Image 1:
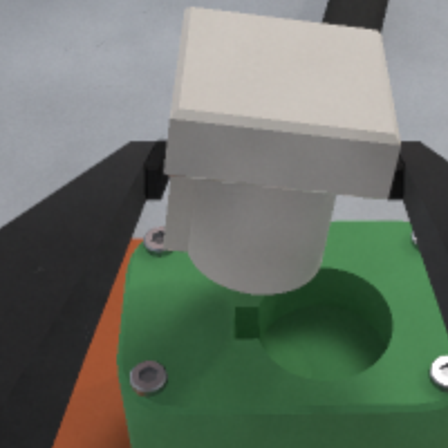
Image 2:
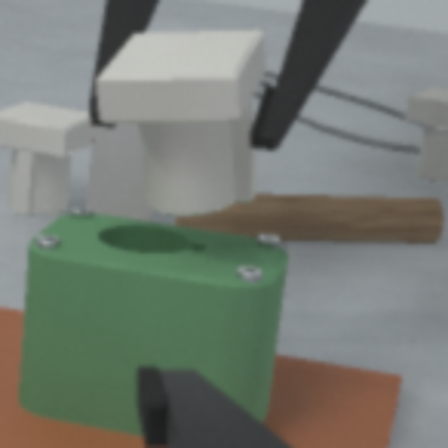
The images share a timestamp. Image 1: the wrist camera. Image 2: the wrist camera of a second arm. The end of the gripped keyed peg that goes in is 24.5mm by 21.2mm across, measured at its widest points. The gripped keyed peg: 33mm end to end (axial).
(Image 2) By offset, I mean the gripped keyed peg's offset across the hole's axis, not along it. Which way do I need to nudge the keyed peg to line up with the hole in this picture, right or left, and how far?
Left, 10 mm

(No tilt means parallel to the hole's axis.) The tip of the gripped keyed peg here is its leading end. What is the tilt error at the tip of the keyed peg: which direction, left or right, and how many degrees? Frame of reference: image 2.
Right, 10.3°

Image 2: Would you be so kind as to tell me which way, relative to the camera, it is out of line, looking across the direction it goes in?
Toward the camera

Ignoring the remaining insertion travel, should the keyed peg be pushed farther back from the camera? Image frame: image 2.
Yes.

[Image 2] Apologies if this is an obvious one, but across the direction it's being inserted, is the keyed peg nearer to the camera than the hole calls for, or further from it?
nearer

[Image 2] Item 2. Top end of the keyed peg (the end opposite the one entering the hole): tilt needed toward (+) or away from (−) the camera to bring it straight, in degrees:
-8.3°
